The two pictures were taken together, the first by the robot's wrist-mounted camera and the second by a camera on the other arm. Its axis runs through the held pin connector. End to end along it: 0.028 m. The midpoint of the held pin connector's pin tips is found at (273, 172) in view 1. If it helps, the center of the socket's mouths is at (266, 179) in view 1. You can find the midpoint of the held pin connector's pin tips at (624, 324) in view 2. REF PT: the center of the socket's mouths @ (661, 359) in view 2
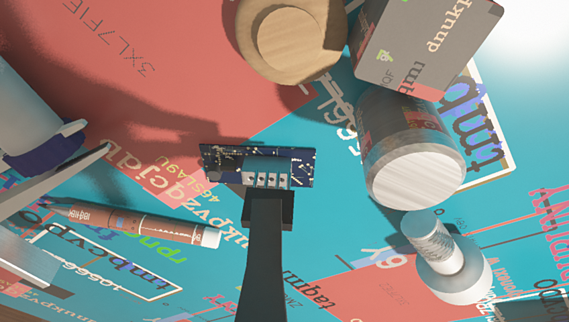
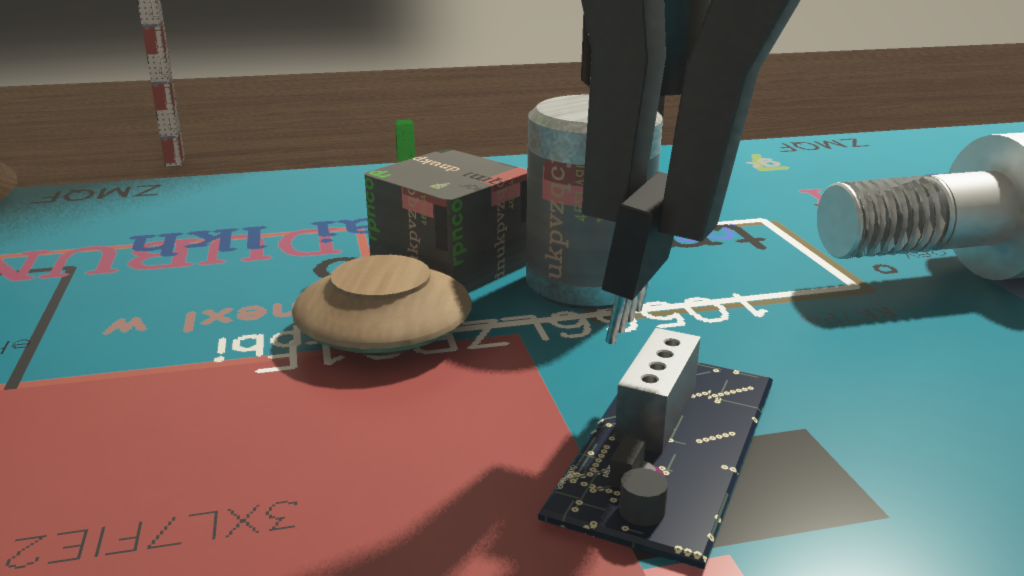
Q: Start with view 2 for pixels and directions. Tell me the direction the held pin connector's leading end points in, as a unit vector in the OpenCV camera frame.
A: [-0.14, 0.87, 0.48]
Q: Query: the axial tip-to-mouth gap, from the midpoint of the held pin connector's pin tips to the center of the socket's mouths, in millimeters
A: 3.5 mm
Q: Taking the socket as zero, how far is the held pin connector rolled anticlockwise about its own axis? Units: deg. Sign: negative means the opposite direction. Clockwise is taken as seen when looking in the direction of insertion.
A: -2
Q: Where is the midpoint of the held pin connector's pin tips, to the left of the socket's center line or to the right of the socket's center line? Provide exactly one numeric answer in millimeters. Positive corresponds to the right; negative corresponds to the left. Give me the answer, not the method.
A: -7.5
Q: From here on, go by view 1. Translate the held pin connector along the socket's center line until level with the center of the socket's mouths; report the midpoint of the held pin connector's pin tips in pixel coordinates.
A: (273, 166)
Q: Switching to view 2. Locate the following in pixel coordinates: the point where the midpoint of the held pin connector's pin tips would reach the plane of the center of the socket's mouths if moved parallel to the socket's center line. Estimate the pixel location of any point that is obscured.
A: (623, 340)
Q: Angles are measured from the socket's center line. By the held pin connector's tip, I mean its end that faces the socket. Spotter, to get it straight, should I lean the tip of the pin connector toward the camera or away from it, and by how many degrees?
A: Toward the camera, 2°
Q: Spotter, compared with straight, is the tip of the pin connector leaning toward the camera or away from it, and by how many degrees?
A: Away from the camera, 2°
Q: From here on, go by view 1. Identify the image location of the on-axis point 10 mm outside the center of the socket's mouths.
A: (263, 194)
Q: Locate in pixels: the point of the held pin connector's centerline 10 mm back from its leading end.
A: (271, 189)
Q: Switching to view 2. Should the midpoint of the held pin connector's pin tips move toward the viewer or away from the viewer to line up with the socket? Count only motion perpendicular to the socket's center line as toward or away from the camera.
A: toward
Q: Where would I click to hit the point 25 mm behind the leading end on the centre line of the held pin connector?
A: (651, 208)
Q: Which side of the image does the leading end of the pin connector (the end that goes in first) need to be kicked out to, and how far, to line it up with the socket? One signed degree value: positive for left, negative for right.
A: -8°
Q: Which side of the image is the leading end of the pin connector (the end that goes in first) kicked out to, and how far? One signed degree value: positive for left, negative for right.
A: 8°
